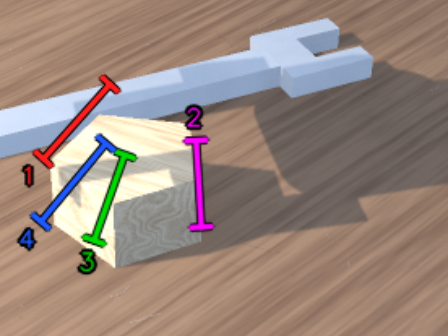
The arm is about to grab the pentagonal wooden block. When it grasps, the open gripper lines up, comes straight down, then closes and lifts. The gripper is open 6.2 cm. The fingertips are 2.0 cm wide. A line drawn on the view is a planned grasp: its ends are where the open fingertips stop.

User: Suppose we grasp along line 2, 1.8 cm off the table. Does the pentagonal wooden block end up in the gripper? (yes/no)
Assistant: yes
